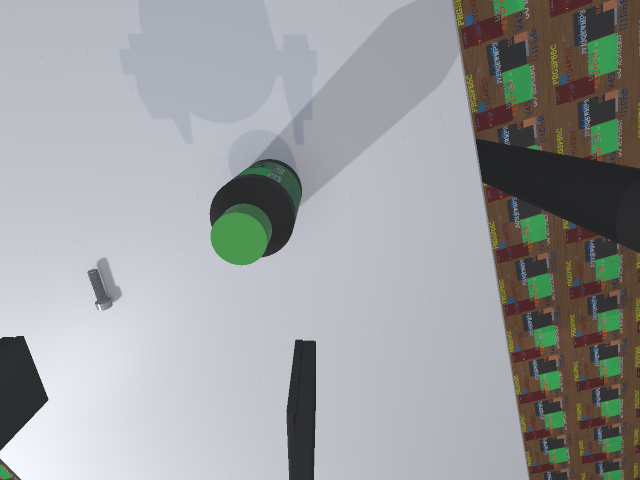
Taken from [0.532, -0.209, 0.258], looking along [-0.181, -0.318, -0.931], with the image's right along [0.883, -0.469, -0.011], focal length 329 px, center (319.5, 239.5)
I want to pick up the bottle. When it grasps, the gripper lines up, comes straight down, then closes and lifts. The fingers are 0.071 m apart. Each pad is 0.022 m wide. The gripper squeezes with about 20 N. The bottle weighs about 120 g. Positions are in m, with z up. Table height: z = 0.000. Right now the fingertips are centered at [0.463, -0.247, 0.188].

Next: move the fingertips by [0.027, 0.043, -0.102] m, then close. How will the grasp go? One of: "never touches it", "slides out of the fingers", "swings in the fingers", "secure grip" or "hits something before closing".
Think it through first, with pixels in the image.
Open fingertips: [178, 143] and [317, 144]
Their height above the table: 0.086 m
Way in: clear.
Between the pads: nothing. They close 0.015 m to the side of it.
Answer: never touches it
